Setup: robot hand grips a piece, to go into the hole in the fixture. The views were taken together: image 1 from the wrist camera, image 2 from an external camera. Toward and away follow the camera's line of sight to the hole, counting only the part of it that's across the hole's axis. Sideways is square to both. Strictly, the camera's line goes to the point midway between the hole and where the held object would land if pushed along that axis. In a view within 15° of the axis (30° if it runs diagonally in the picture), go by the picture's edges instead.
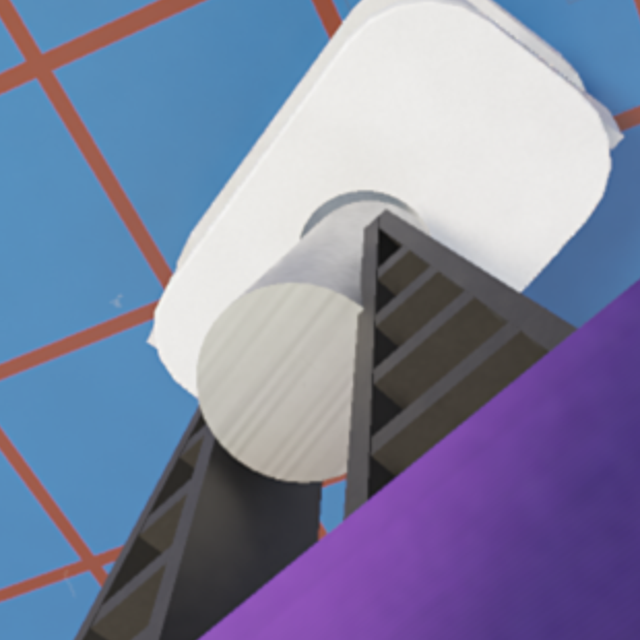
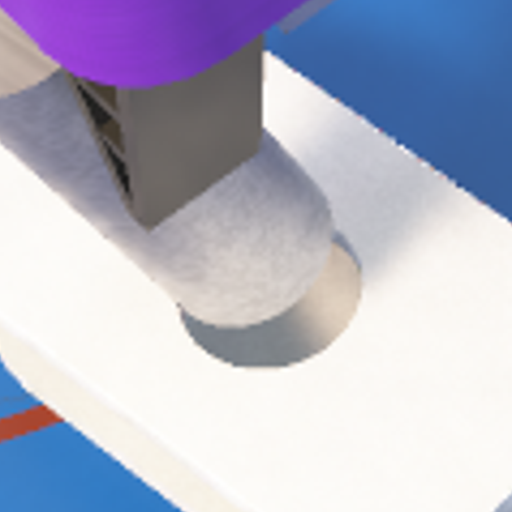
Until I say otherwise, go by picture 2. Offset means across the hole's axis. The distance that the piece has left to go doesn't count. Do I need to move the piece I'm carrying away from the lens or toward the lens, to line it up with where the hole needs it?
I need to move it toward the lens.
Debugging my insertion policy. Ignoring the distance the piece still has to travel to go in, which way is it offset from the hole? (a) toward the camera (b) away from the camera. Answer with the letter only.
b
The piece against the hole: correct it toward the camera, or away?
toward the camera
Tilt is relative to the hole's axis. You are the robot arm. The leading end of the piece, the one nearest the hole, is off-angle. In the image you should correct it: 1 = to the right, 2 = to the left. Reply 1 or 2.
2
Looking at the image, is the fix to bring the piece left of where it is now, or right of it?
The fix is to bring it right.
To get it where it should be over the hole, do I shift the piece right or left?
right
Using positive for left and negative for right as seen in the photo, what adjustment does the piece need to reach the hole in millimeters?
-0.8 mm
